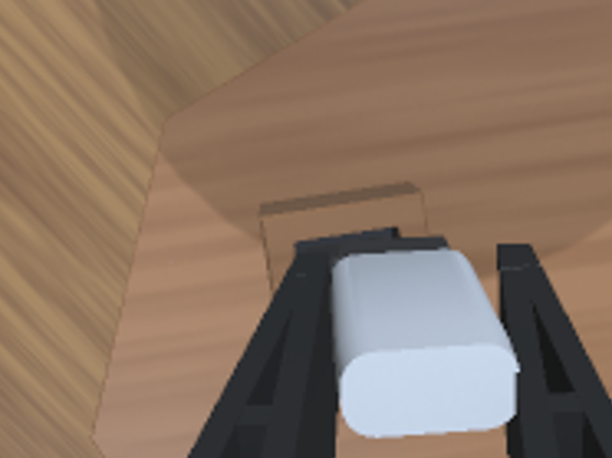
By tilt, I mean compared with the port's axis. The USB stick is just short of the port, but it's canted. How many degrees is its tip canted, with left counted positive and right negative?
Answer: -2°
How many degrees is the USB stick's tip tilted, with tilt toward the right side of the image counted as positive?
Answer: 2°
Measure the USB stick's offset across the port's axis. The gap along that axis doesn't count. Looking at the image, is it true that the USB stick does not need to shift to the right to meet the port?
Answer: Yes
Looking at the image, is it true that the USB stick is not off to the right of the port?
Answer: No
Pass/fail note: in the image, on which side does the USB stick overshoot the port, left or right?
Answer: Right
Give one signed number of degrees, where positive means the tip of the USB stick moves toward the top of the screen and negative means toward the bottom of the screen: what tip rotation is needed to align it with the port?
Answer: -6
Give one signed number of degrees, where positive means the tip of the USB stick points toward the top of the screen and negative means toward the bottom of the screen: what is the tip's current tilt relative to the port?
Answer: 6
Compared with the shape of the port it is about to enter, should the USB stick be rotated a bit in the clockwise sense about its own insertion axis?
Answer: No
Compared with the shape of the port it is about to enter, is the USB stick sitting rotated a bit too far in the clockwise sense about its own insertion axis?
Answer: Yes
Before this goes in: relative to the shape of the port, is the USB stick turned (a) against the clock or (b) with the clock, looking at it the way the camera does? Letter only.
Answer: b
